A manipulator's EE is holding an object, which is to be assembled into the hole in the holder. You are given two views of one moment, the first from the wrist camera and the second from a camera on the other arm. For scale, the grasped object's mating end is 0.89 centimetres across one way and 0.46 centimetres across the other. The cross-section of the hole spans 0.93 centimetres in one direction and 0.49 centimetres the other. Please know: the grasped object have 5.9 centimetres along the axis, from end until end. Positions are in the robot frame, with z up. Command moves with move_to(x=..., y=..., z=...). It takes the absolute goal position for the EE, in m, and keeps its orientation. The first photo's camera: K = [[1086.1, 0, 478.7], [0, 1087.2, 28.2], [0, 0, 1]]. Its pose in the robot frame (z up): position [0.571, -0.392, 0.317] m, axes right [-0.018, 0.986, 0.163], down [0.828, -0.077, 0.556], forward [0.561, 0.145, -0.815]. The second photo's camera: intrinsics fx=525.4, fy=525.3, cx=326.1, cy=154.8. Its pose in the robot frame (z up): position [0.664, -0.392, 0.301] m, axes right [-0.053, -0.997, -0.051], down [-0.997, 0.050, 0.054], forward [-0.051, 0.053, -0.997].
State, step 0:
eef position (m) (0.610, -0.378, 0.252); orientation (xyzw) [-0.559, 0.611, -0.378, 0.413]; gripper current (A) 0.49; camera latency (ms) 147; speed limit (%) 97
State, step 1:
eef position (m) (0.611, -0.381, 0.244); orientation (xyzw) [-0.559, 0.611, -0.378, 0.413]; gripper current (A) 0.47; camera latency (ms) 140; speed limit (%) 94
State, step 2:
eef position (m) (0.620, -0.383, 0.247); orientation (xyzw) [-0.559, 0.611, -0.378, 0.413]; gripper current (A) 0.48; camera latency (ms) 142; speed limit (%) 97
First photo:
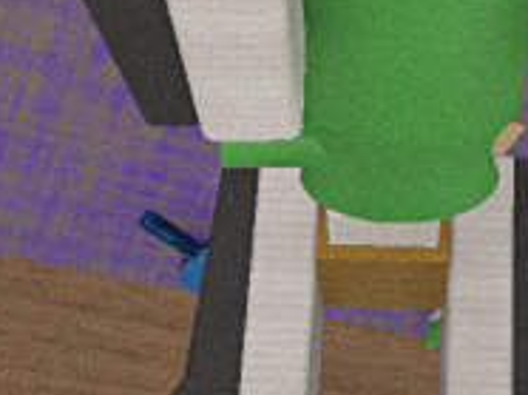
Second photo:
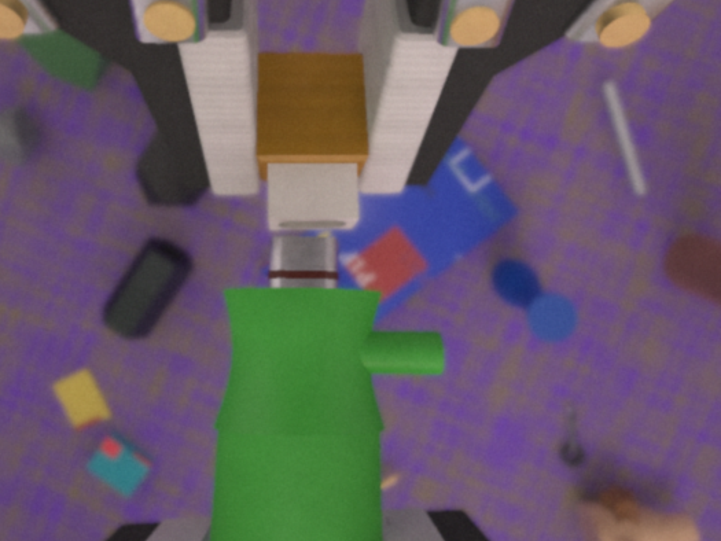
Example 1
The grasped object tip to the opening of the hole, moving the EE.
move_to(x=0.621, y=-0.384, z=0.243)
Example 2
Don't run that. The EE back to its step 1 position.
move_to(x=0.611, y=-0.381, z=0.244)
